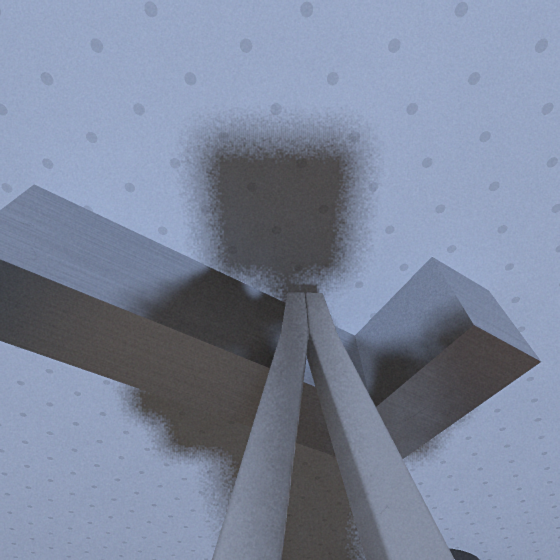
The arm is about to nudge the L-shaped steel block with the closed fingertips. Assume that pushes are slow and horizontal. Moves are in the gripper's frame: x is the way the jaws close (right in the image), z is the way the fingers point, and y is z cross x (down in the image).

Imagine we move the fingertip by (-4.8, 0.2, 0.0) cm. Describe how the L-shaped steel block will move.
It slides, and turns counterclockwise by about 15° (seen from above).

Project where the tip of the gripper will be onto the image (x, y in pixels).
(140, 309)

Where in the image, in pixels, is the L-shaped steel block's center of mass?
(275, 346)

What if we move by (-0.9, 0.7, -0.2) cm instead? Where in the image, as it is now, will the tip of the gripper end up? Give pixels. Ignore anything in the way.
(271, 328)

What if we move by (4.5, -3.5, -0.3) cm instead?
(504, 202)
